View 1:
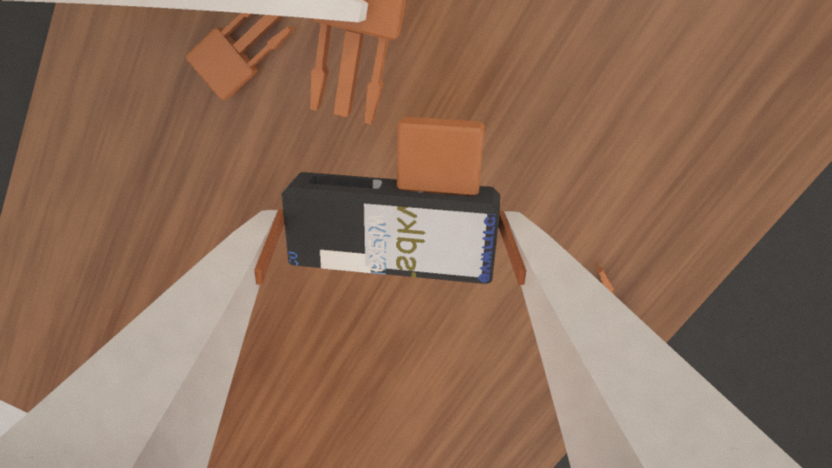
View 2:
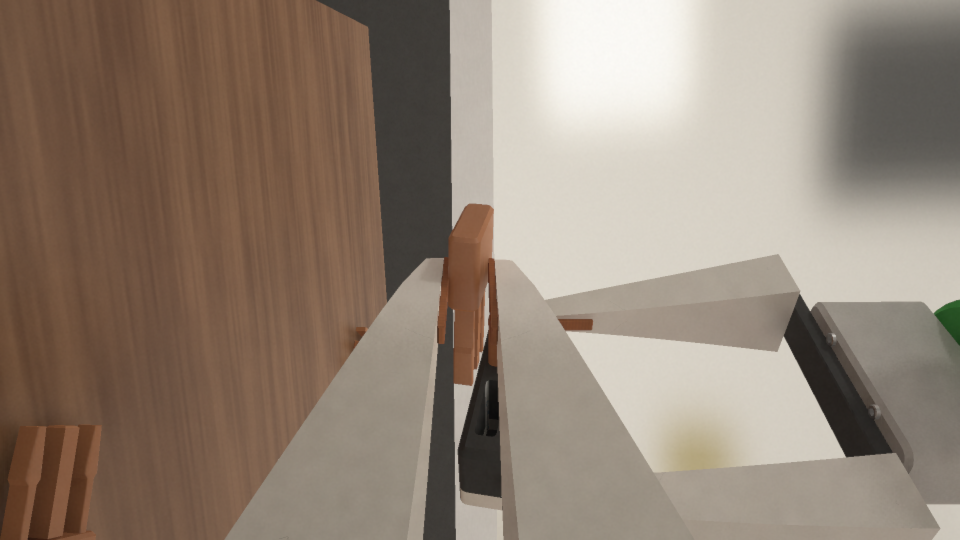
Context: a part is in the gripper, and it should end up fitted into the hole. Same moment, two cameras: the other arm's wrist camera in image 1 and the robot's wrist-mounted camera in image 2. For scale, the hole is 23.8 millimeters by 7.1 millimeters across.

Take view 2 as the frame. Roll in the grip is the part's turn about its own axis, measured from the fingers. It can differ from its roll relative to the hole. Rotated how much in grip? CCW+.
-10°
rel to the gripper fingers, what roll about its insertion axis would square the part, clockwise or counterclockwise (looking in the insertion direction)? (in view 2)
counterclockwise
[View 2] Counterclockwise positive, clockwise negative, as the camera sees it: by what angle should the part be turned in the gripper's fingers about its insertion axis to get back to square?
10°
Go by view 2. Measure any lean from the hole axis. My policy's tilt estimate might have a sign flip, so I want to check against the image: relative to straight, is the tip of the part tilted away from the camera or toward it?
The tip is tilted toward the camera.
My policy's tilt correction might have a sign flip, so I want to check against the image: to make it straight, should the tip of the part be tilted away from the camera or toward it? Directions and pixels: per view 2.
The tip should be tilted away from the camera.
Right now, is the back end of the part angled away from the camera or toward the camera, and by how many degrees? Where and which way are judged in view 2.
Away from the camera, 11 degrees
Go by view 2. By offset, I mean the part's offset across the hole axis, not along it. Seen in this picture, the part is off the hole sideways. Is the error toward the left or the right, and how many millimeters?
Toward the left, 6.9 mm
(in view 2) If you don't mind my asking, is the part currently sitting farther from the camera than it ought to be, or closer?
closer
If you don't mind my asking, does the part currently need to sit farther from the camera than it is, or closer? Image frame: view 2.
farther
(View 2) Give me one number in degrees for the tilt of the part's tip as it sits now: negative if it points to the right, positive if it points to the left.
+2°
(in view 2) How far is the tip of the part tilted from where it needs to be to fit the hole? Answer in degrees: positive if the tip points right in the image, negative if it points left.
-2°
